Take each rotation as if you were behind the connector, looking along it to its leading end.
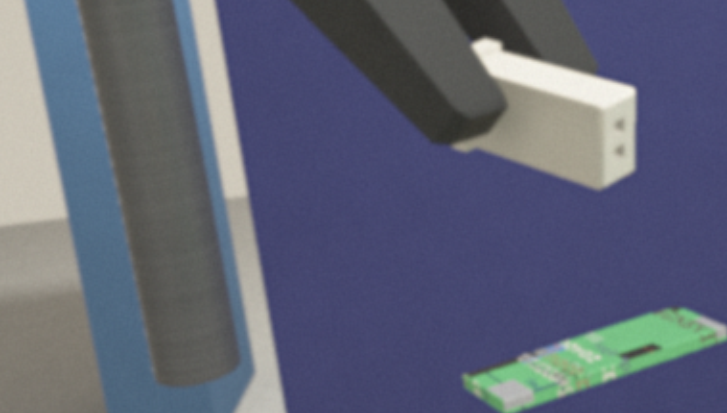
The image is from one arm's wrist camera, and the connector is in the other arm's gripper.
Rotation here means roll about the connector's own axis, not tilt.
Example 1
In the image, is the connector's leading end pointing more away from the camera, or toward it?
Toward
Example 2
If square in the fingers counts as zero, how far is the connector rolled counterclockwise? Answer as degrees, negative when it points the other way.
-5
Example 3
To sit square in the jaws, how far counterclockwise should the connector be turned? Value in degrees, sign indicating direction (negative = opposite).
5
